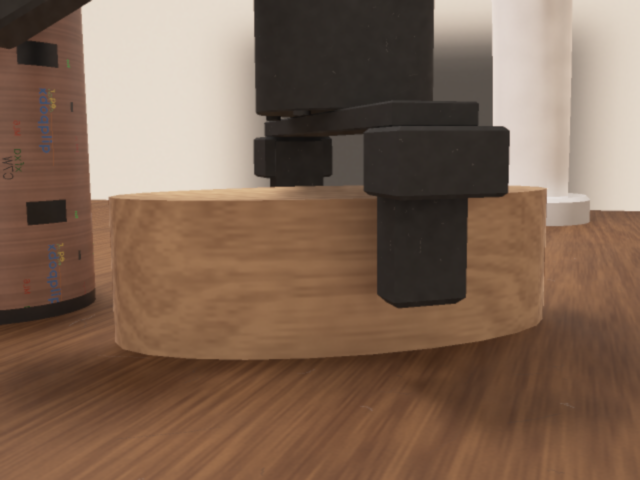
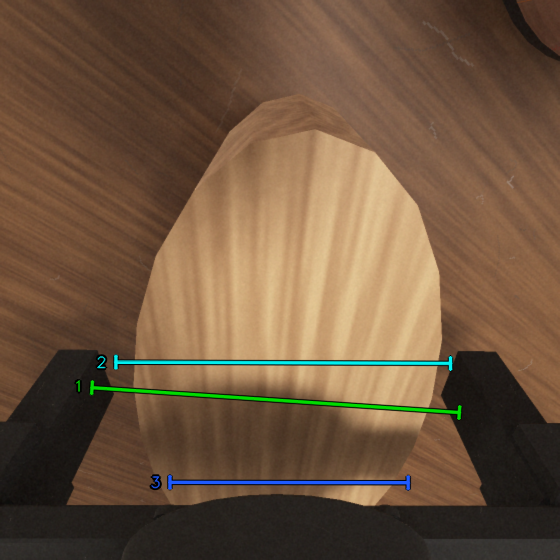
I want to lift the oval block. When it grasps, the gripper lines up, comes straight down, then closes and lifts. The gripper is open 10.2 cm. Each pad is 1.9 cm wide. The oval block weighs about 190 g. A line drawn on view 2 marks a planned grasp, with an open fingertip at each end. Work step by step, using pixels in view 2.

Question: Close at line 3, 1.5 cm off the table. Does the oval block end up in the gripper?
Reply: Open fingertips: [169, 482] and [408, 482]
Way in: clear.
The fingers overlap it by 2.9 cm from their tips.
They meet a corner or a slope.
That's too steep for friction to hold.
Answer: No
